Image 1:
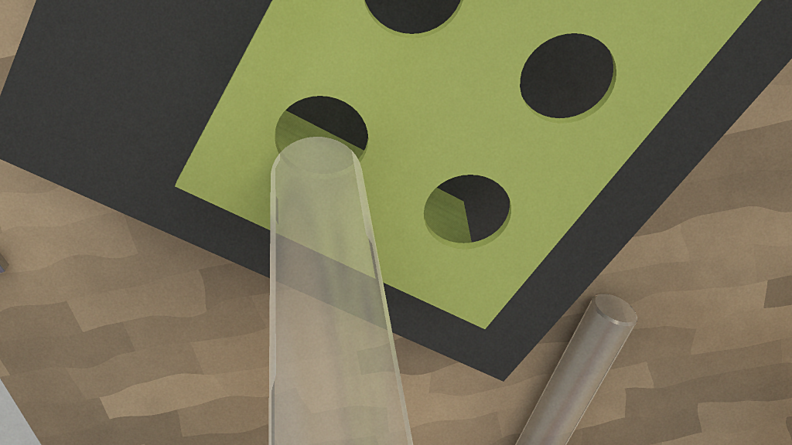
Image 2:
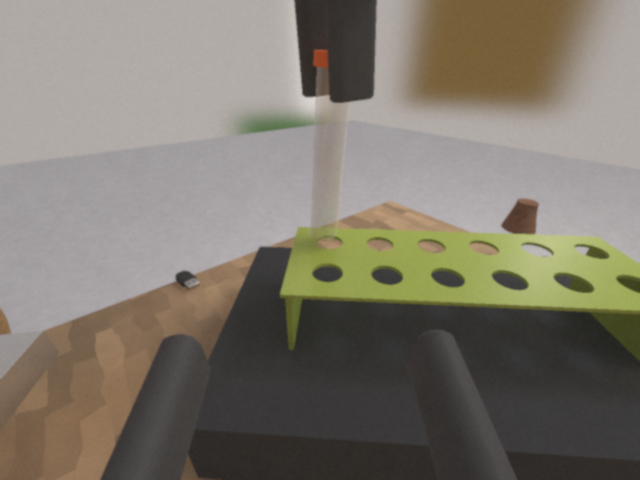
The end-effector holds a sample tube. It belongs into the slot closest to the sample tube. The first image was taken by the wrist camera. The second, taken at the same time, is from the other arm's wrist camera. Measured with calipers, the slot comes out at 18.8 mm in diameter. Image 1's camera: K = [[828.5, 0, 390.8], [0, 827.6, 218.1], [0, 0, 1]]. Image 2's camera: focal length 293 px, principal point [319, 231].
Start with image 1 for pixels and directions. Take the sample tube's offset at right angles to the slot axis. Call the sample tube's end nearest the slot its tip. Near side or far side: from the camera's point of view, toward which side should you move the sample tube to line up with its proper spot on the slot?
Near side
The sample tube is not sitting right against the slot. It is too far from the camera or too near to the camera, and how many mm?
Too far from the camera, by 5 mm.
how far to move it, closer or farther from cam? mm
closer, 5 mm
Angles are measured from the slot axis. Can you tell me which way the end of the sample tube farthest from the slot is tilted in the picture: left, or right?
Right
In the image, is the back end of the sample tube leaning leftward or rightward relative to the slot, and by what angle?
Rightward, 5°
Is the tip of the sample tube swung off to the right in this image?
No.
